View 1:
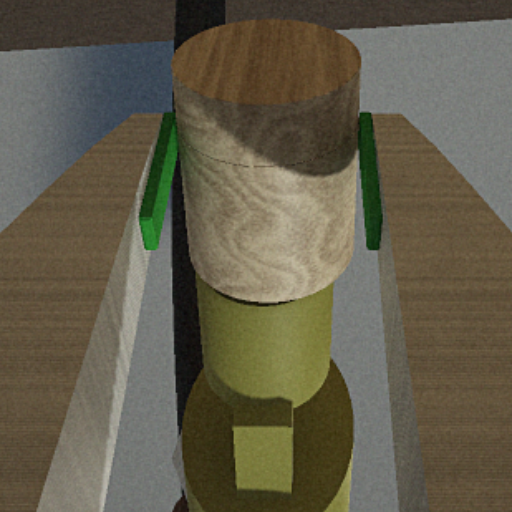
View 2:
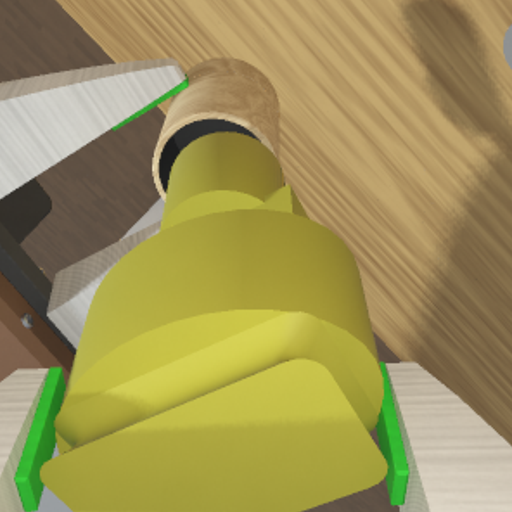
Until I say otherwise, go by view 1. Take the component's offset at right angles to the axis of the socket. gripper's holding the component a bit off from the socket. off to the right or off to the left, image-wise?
to the left
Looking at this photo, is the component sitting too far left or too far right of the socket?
It's sitting too far left.
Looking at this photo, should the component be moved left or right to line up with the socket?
It should be moved right.
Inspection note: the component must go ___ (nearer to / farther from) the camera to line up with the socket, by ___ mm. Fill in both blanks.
Nearer to, 3.3 mm
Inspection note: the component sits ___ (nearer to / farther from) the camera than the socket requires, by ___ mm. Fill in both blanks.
Farther from, 3.3 mm
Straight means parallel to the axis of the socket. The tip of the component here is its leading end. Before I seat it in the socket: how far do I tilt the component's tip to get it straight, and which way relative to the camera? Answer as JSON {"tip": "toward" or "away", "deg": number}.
{"tip": "away", "deg": 2}
